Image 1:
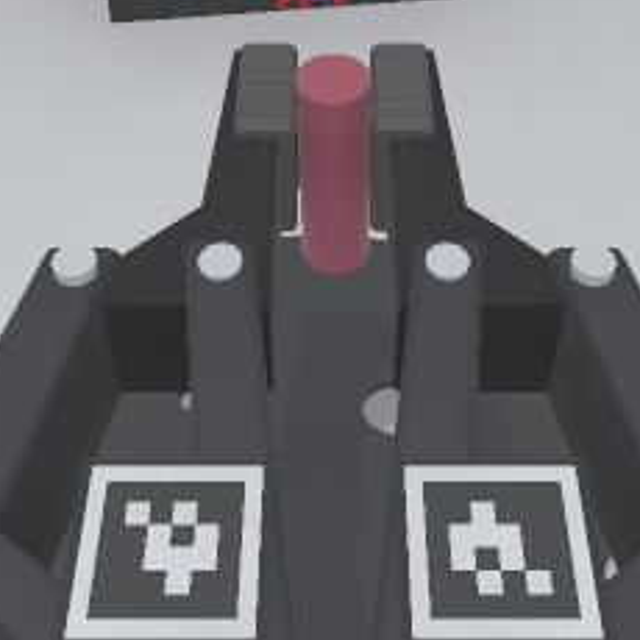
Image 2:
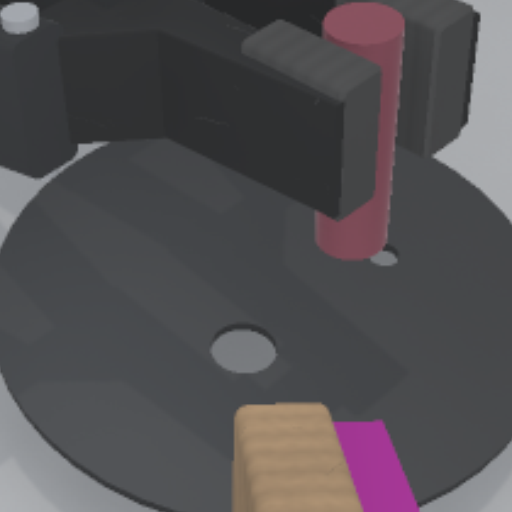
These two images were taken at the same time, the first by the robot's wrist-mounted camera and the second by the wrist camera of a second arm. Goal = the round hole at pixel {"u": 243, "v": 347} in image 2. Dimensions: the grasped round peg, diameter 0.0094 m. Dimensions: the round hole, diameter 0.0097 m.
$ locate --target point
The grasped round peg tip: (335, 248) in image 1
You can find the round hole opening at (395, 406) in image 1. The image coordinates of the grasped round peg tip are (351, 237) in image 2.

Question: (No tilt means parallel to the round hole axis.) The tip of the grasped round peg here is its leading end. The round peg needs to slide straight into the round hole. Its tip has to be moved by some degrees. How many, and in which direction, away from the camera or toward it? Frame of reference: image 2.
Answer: 4.9 degrees, away from the camera.
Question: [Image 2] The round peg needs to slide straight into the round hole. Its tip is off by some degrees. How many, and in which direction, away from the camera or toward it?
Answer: 4.9 degrees, toward the camera.
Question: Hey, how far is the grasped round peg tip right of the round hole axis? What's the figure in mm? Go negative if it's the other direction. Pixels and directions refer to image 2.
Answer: 12.8
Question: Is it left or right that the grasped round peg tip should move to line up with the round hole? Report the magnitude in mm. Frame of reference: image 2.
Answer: left, 12.8 mm
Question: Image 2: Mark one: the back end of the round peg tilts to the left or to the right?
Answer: left
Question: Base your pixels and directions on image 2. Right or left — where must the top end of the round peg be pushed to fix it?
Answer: It must be pushed to the right.
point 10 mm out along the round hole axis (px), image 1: (398, 360)
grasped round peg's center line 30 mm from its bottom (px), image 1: (333, 90)
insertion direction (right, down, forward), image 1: [-0.01, 0.80, 0.60]
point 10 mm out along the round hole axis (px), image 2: (247, 301)
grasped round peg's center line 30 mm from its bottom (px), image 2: (363, 37)
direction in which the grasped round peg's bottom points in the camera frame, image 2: [0.06, 0.70, 0.71]
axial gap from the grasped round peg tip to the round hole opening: 23.0 mm
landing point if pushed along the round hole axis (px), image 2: (332, 350)
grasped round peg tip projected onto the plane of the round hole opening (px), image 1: (334, 358)
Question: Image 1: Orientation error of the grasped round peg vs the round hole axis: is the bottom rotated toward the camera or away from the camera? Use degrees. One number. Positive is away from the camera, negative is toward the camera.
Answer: 6.4
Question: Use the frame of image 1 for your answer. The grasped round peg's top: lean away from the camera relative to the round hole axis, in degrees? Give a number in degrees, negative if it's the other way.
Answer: -6.4
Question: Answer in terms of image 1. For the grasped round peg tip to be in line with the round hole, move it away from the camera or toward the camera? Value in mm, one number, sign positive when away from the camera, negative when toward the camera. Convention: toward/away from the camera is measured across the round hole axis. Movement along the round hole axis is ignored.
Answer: -8.8
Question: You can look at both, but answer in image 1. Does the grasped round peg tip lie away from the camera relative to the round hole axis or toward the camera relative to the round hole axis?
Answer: away
